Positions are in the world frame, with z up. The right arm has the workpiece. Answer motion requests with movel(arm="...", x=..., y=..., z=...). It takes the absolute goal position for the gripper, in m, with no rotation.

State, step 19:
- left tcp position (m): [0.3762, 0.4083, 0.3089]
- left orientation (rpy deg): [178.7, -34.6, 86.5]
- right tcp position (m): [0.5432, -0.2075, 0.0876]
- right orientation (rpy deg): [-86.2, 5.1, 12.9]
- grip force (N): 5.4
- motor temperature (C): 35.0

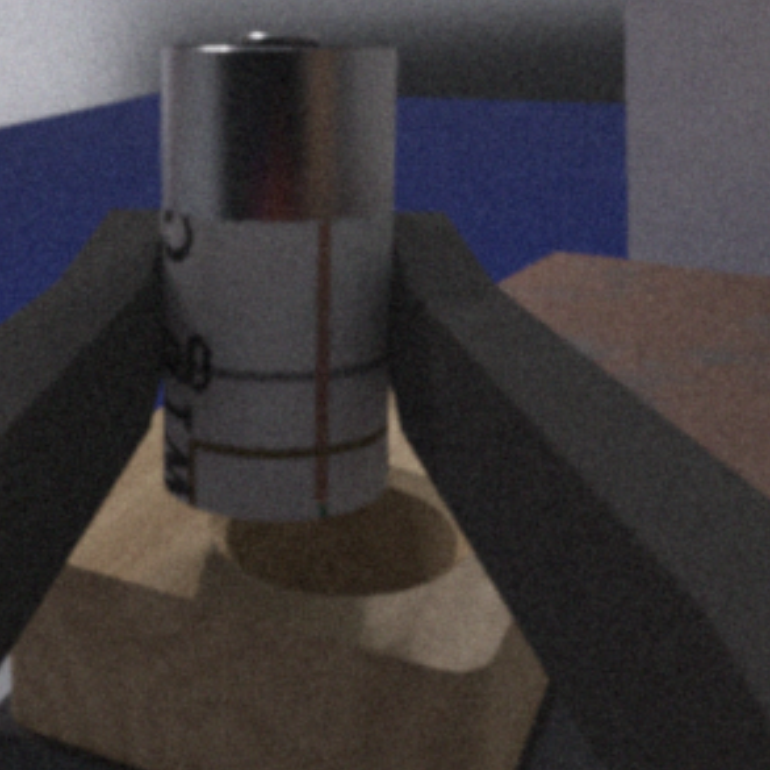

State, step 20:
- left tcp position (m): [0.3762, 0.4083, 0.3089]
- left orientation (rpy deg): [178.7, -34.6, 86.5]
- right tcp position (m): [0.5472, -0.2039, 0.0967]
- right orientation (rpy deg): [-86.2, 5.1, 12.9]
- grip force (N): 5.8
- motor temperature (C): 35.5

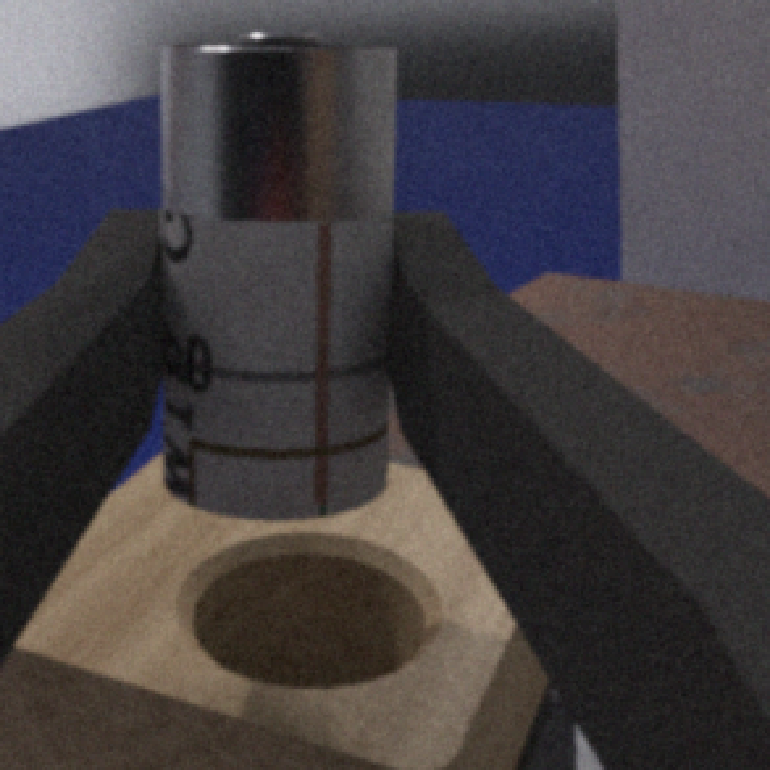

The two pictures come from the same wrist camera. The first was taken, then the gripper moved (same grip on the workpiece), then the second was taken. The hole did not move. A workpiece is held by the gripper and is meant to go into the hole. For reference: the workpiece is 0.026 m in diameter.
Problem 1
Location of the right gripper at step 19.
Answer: [0.5432, -0.2075, 0.0876]
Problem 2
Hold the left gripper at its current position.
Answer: movel(arm="left", x=0.3762, y=0.4083, z=0.3089)
